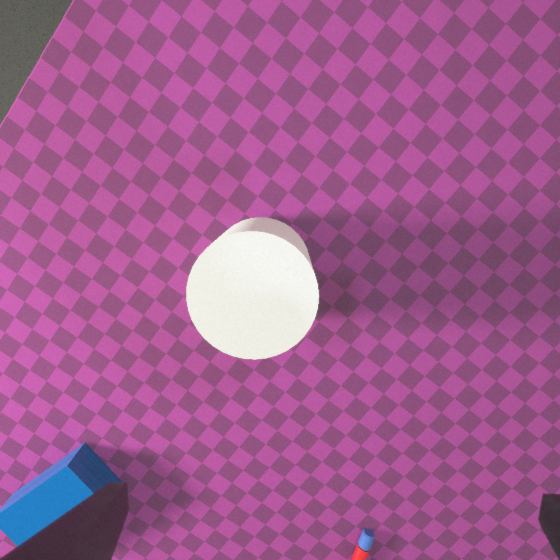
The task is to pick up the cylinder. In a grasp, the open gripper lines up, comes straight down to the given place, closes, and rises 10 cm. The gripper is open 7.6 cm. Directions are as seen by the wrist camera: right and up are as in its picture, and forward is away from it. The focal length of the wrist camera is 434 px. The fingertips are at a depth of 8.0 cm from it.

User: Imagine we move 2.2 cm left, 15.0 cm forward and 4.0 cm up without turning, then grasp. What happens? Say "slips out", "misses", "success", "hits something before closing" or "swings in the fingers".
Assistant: success

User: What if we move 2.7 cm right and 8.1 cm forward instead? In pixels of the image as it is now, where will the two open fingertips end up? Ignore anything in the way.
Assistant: (276, 387) and (481, 392)
